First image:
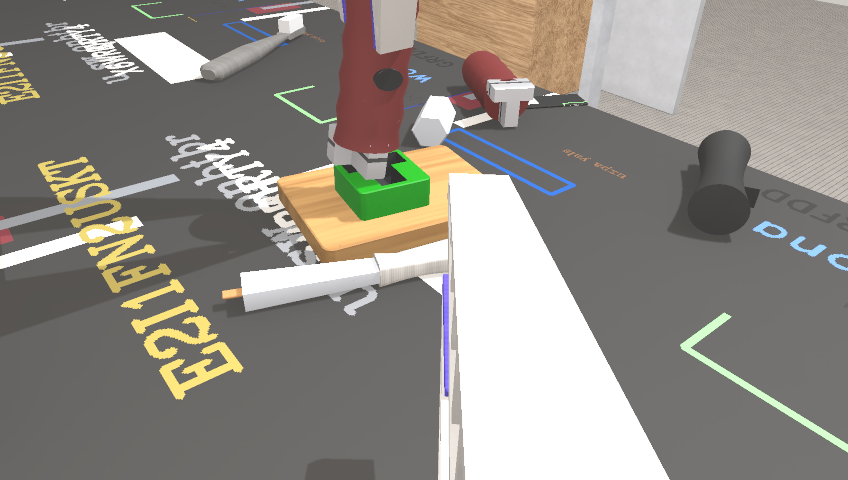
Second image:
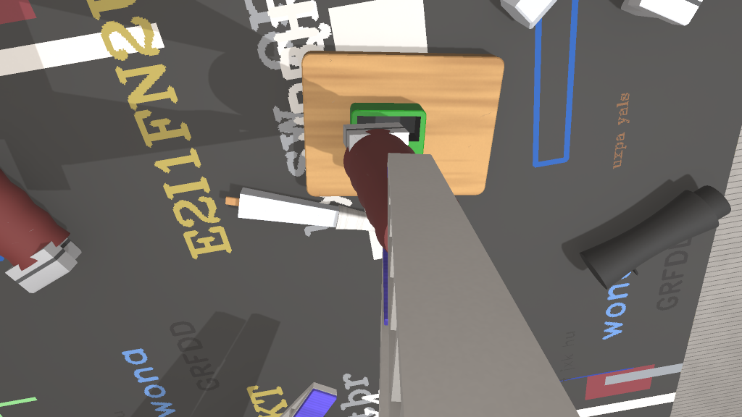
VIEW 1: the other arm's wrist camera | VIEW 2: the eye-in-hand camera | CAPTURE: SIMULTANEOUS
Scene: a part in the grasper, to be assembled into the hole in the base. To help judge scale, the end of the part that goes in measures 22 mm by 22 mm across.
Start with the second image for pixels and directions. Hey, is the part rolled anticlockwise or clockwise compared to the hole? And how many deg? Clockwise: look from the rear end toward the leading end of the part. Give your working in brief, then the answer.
Across its leading end, its midline runs from (344, 150) to (395, 148)
Matched to the hole, that would run from (344, 150) to (395, 148)
So it's rolled about 0°
Answer: 0 deg
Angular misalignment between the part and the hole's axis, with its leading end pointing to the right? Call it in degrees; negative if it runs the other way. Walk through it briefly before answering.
Leading end at (370, 149)
20 mm back along its center line: (382, 168)
If it were straight, that would be at (374, 168)
The difference has a component of 7.8 px to the right
At about 2.8 px/mm, that's 7.8 / 2.8 = 2.8 mm
Its rear end leans asin(2.8 / 20) = 8° that way, so its leading end points to the left
Answer: -8
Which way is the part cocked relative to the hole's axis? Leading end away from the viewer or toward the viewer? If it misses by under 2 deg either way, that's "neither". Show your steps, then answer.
If it were straight, the part would be seen about 20° from end-on
It's seen about 24° from end-on
Its rear end leans 24 - 20 = 4° away from the viewer, so its leading end points toward the viewer
Answer: toward
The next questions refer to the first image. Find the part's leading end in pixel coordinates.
(363, 167)
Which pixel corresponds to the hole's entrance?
(381, 169)
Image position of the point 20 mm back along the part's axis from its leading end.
(369, 117)
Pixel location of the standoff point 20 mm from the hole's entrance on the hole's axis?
(380, 121)
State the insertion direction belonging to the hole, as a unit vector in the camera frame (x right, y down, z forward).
[-0.02, 0.84, 0.55]
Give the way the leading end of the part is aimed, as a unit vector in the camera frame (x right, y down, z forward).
[-0.15, 0.86, 0.49]
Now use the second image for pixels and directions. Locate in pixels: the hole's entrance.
(387, 146)
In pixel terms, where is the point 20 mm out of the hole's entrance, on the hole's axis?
(394, 165)
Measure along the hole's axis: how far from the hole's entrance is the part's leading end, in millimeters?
2.5 mm
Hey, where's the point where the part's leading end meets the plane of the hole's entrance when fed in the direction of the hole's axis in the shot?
(369, 147)
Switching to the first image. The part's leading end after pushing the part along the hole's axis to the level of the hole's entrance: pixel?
(363, 173)
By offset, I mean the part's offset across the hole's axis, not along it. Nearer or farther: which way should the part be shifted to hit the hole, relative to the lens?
Farther
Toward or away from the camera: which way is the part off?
Toward the camera
